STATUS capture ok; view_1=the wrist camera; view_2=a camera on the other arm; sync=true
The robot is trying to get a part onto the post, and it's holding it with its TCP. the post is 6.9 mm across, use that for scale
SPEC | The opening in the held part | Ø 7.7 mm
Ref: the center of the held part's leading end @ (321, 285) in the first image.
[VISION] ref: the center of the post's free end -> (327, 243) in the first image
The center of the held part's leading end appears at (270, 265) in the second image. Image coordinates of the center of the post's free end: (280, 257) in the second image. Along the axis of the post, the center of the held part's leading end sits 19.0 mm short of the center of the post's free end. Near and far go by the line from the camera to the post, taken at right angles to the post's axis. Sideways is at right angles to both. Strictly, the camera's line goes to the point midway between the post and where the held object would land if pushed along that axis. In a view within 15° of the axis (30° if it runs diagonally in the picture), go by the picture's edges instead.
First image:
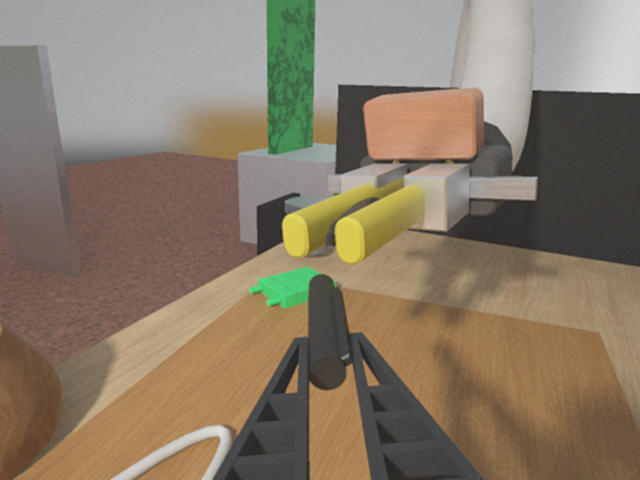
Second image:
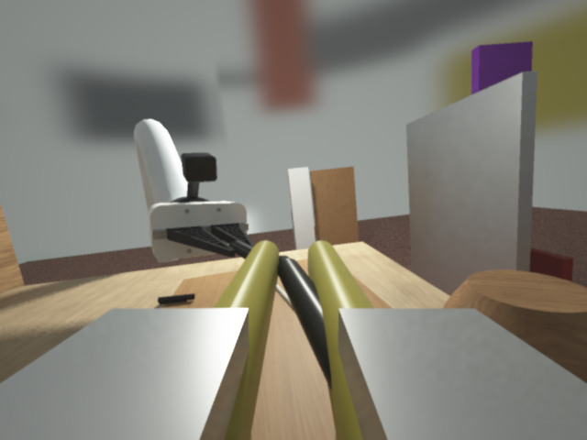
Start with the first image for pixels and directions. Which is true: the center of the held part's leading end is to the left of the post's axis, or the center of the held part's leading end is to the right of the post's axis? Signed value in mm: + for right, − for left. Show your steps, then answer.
Leading end at (321, 285), post at (327, 243)
Gap along the axis ≈ 19.0 mm
Pushed straight on, it lands at (336, 268)
Its miss has a component of 9.1 px right
Scale that way ≈ 2.42 px/mm
Offset = 9.1 / 2.42 = 3.8 mm
Answer: 3.8
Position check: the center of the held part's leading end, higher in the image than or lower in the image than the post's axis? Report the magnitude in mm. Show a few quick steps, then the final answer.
Leading end at (321, 285), post at (327, 243)
Gap along the axis ≈ 19.0 mm
Pushed straight on, it lands at (336, 268)
Its miss has a component of 23.2 px toward the bottom of the picture
Scale that way ≈ 2.37 px/mm
Offset = 23.2 / 2.37 = 9.8 mm
Answer: 9.8 mm lower
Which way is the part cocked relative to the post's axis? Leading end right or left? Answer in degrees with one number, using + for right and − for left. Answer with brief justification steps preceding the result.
Leading end at (321, 285)
50 mm back along its center line: (326, 360)
If it were straight, that would be at (261, 357)
The difference has a component of 61.5 px right
At about 3.62 px/mm, that's 61.5 / 3.62 = 17.0 mm
Its rear end leans asin(17.0 / 50) = 20° that way, so its leading end points left
Answer: -20
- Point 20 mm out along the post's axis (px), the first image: (310, 260)
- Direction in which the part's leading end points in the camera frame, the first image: [-0.03, -0.29, 0.96]
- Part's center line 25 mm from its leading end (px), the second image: (252, 255)
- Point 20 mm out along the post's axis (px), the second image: (274, 247)
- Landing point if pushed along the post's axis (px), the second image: (275, 277)
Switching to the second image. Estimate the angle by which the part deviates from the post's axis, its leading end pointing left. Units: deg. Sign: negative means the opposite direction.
-18
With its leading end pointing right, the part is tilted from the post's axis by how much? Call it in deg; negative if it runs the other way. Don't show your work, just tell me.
18
